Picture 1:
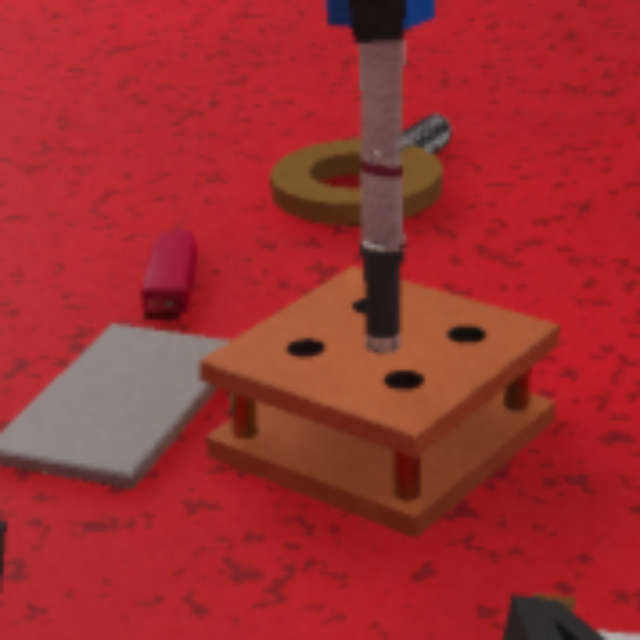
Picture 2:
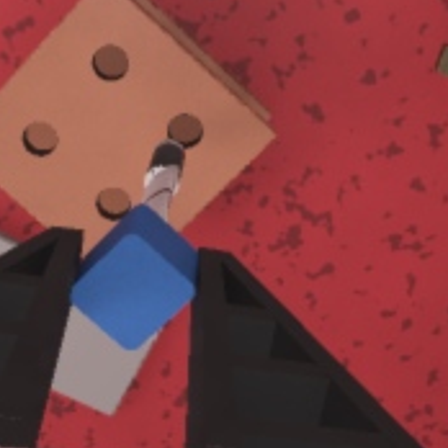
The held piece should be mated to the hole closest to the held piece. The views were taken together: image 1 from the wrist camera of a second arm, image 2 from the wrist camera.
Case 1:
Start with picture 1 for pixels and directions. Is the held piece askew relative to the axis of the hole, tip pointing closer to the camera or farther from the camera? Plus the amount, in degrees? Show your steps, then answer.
If it were straight, the held piece would be seen about 62° from end-on
It's seen about 64° from end-on
Its rear end leans 64 - 62 = 2° farther from the camera, so its tip points closer to the camera
Answer: 2 deg closer

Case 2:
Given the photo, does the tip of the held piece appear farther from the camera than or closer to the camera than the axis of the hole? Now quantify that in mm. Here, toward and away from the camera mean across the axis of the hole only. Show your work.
Picture 1: tip at (382, 346), hole at (403, 379)
Picture 2: tip at (169, 154), hole at (185, 131)
Let g be the gap along the axis, d the offset away from picture 1's camera, and s the offset to the right in picture 1
s ≈ -3.7 mm
In picture 1 it looks 6.0 mm out along the axis: 0.87 g + 0.49 d = 6.0
In picture 2 it looks -2.7 mm across the axis (right is positive): -1.0 d + 0.07 s = -2.7
Solving: g = 5.5 mm, d = 2.4 mm
Answer: 2.4 mm farther
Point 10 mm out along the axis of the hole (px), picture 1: (403, 330)
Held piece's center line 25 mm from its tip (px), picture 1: (382, 213)
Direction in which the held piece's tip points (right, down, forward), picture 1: [0.05, 0.85, 0.52]
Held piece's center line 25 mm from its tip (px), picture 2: (159, 191)
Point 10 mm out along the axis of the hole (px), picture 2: (184, 144)
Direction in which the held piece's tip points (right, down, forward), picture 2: [0.10, -0.32, 0.94]
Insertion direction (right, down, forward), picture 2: [0.06, -0.33, 0.94]
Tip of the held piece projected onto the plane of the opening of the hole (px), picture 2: (170, 146)
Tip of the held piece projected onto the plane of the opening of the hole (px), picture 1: (383, 373)
